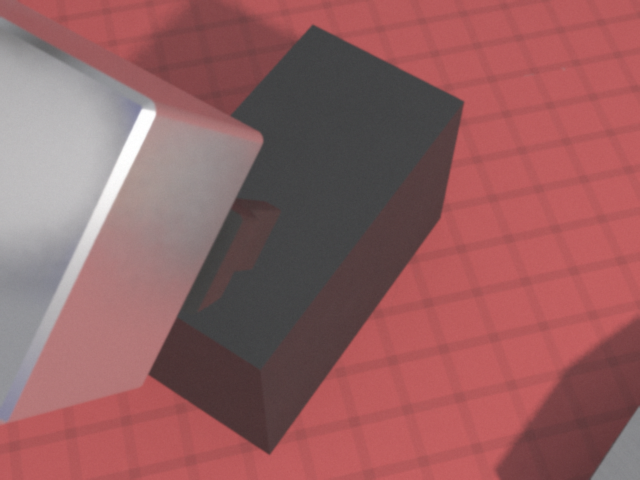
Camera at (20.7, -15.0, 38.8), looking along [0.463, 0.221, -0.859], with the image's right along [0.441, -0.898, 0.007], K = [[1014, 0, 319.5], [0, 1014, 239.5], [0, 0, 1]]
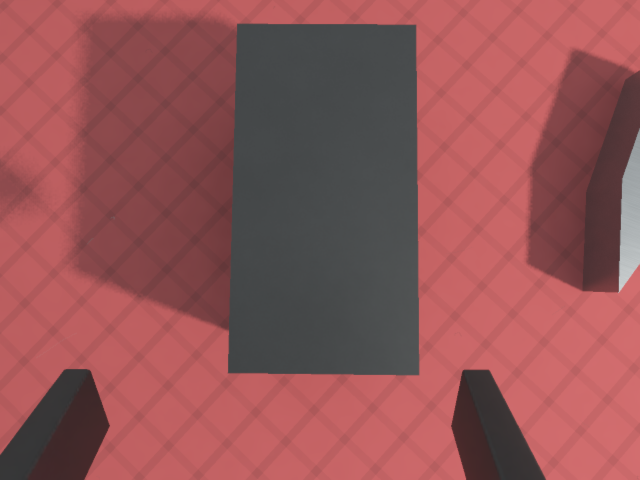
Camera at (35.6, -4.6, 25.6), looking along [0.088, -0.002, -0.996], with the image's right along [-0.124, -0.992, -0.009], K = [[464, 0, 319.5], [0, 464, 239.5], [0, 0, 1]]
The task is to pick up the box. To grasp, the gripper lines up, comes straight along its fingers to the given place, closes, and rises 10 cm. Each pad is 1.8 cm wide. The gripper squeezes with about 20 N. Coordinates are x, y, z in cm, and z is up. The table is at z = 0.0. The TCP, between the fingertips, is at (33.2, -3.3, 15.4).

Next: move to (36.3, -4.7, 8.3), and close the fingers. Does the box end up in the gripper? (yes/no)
yes
